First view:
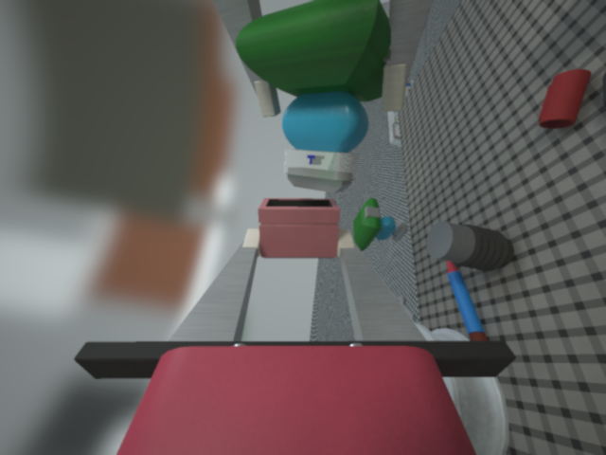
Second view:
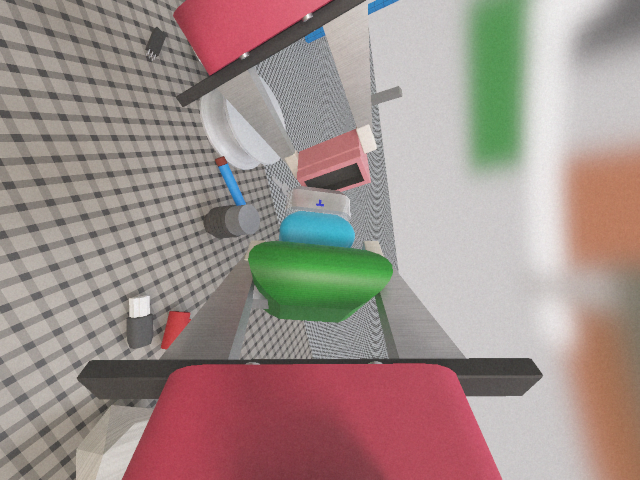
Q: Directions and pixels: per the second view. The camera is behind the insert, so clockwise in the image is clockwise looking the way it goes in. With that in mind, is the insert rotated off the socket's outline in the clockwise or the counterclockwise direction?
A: It's rotated off in the clockwise direction.

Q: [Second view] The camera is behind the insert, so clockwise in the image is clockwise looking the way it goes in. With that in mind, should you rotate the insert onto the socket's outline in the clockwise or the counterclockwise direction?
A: Rotate it in the counterclockwise direction.

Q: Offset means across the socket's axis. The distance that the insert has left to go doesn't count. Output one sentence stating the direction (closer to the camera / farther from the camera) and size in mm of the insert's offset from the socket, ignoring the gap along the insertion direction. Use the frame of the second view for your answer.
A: The insert is 2 mm farther from the camera.

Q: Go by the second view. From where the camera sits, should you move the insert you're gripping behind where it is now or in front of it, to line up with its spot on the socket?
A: In front

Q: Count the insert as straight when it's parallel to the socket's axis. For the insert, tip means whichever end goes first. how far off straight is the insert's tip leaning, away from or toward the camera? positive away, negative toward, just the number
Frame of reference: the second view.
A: -5°

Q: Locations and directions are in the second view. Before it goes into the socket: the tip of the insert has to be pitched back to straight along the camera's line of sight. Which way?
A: Away from the lens

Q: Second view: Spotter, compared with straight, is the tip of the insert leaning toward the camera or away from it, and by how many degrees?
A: Toward the camera, 5°

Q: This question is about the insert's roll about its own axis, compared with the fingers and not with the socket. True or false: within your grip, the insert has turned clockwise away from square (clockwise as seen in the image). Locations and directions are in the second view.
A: True

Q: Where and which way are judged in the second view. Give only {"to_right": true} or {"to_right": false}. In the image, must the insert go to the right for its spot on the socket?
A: {"to_right": true}

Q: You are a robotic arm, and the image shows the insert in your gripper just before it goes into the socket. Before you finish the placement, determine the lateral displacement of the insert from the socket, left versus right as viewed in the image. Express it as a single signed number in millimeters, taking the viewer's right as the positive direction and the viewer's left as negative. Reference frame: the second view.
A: -9 mm

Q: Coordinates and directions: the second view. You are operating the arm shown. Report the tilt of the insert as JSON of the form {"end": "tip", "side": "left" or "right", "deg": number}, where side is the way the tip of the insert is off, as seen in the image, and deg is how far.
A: {"end": "tip", "side": "right", "deg": 2}

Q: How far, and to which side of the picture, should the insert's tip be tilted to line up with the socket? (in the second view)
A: 2° to the left
